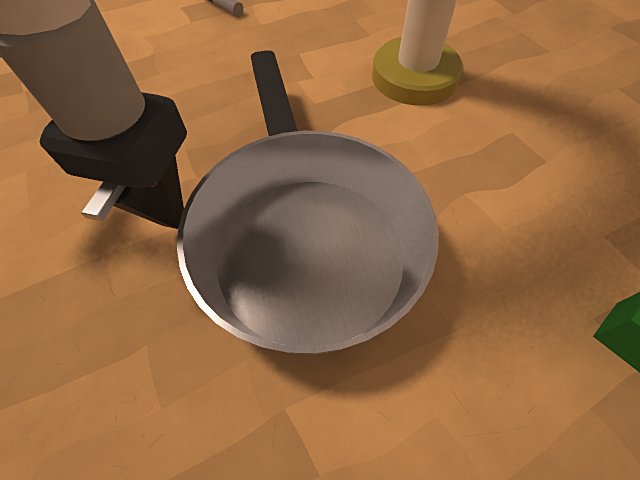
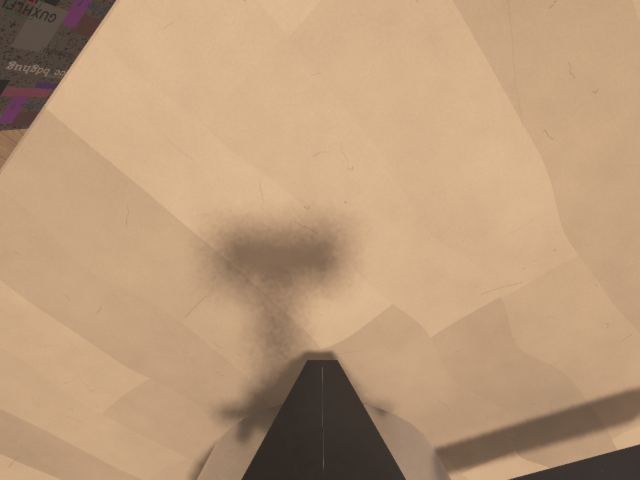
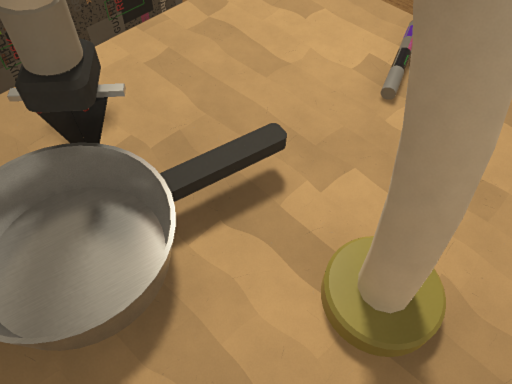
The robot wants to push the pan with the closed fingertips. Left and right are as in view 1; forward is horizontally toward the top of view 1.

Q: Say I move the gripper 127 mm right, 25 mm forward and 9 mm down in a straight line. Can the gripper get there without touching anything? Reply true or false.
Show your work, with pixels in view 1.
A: Path of the gripper's tip: (174, 221) to (338, 201)
Height above the table: 11 mm to 2 mm
After 19 mm, a finger hits the pan at (191, 193).
Answer: false
